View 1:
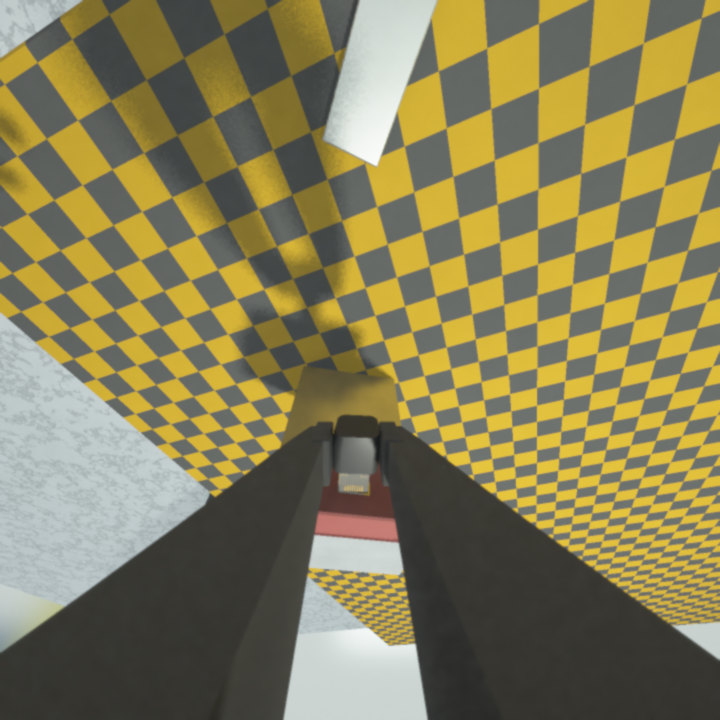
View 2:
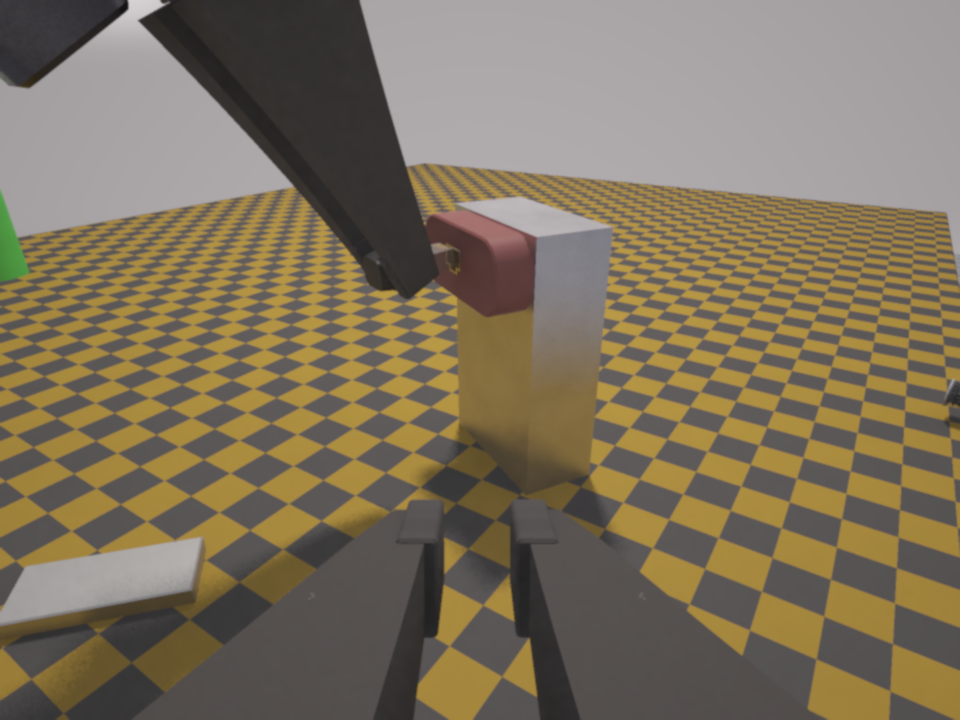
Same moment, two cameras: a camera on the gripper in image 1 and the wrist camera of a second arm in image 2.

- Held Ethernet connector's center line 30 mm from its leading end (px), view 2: [380, 271]
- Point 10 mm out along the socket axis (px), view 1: [357, 470]
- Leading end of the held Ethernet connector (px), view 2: [446, 253]
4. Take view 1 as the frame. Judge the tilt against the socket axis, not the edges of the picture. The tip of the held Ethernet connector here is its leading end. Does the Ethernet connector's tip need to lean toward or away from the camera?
It needs to lean away from the camera.
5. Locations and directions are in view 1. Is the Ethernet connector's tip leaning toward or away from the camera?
It's leaning toward the camera.
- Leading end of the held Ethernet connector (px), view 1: [353, 484]
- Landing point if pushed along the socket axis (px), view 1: [352, 488]
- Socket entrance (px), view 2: [453, 257]
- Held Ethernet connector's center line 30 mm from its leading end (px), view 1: [357, 432]
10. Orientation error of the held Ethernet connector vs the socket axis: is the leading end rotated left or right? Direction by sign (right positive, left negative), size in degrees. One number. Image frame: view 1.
+8
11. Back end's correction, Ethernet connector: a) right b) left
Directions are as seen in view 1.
a
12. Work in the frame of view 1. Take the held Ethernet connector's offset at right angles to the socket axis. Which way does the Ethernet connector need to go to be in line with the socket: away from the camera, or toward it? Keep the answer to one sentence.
It needs to go away from the camera.
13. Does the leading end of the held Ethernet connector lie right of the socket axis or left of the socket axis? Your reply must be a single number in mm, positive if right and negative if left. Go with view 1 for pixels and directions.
-0.1
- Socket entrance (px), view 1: [354, 484]
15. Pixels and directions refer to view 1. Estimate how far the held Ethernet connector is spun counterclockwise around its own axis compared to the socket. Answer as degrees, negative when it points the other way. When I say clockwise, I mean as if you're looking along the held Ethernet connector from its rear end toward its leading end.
0
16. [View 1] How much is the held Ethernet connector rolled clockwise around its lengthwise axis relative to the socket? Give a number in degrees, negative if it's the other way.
0
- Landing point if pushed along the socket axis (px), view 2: [453, 252]
